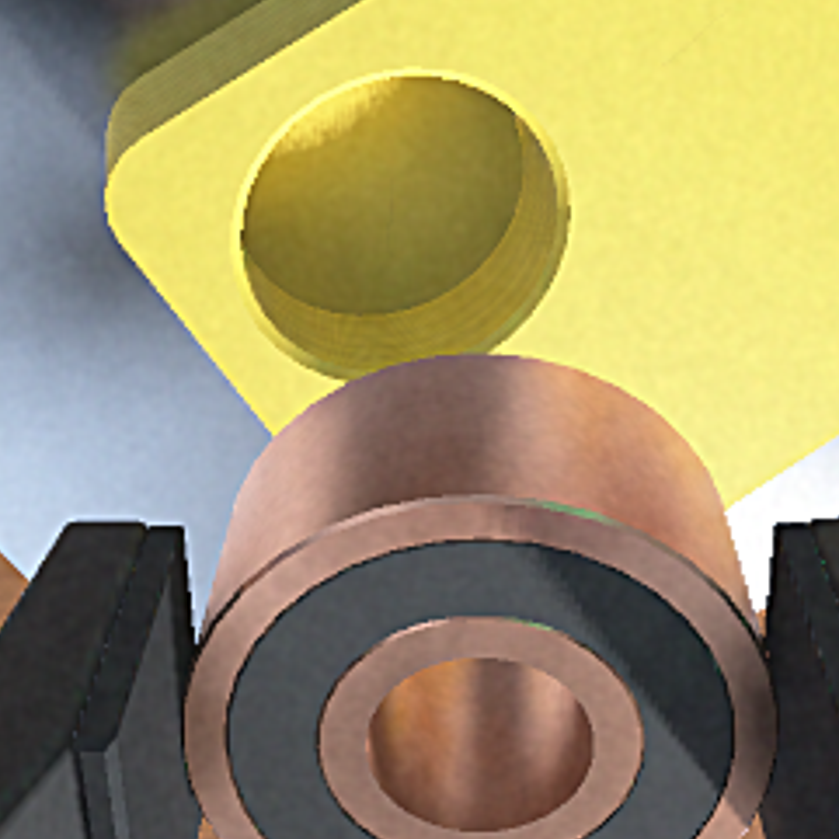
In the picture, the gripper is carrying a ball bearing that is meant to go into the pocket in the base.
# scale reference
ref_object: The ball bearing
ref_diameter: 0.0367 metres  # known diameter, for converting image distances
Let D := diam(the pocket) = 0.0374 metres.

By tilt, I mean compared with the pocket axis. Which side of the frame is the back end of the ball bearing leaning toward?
Left
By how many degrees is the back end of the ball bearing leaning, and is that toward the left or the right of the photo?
14°, toward the left.
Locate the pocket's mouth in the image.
(406, 233)
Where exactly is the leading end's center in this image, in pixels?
(478, 573)
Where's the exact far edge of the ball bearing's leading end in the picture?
(557, 755)
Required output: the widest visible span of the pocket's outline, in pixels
328 px
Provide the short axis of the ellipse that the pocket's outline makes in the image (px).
287 px
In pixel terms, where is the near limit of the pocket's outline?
(346, 94)
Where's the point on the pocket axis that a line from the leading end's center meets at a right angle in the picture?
(565, 554)
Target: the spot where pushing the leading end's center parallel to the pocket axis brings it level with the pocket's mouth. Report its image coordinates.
(349, 241)
